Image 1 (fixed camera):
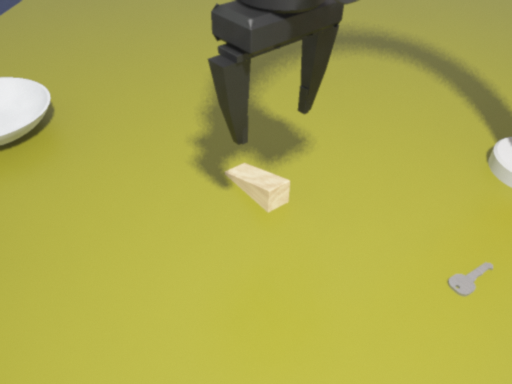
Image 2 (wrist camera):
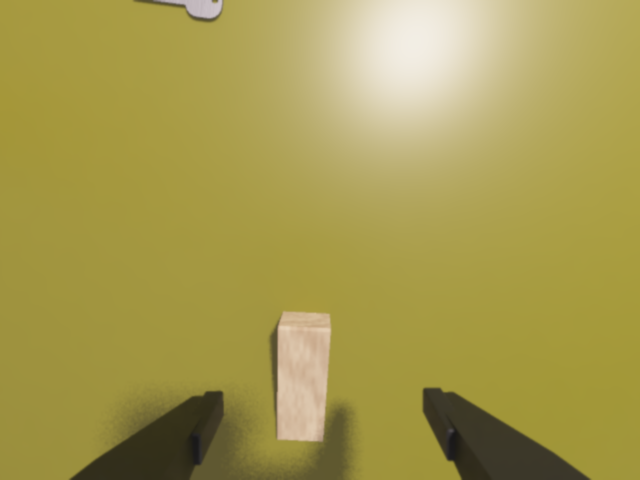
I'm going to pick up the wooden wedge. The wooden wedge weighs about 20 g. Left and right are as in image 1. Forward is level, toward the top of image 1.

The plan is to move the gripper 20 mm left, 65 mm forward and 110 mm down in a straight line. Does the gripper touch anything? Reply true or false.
true
